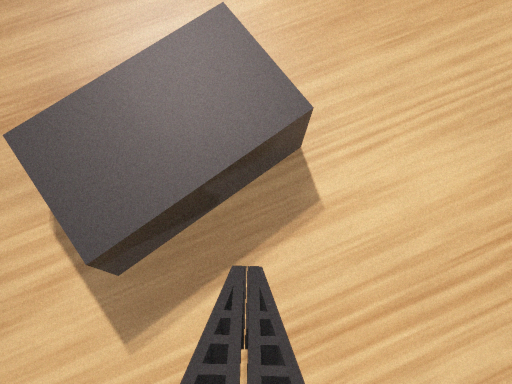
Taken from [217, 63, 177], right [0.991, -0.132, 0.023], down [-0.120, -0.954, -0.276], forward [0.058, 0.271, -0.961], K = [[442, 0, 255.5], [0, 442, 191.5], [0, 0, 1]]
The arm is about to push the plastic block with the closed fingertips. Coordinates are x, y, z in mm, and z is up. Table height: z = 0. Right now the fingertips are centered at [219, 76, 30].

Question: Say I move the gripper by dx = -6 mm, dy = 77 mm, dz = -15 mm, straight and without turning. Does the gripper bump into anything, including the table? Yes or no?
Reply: Yes

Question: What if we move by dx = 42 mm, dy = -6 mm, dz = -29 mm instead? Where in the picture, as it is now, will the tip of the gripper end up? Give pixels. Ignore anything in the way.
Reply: [353, 282]

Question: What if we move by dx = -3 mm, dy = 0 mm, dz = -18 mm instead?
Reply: [238, 281]

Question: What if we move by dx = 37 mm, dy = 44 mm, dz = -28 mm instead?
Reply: [320, 166]
